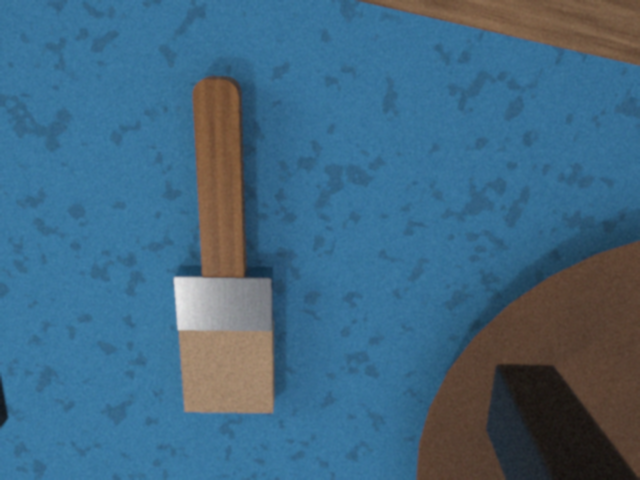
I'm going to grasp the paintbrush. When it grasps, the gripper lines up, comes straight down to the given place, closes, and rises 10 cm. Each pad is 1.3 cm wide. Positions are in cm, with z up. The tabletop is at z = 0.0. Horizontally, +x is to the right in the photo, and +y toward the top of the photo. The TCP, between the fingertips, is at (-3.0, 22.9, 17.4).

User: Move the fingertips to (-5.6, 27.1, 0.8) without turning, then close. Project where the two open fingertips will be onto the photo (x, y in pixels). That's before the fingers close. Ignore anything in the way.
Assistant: (119, 45) and (325, 52)

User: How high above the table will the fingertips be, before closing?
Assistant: 0.8 cm

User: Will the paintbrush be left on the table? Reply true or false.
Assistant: true

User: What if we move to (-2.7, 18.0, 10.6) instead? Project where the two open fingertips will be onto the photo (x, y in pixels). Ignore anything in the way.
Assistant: (154, 391) and (426, 398)

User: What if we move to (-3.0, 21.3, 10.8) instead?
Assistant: (129, 295) and (422, 302)

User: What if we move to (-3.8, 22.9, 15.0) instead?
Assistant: (16, 316) and (417, 327)

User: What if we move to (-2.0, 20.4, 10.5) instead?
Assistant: (169, 318) and (452, 326)
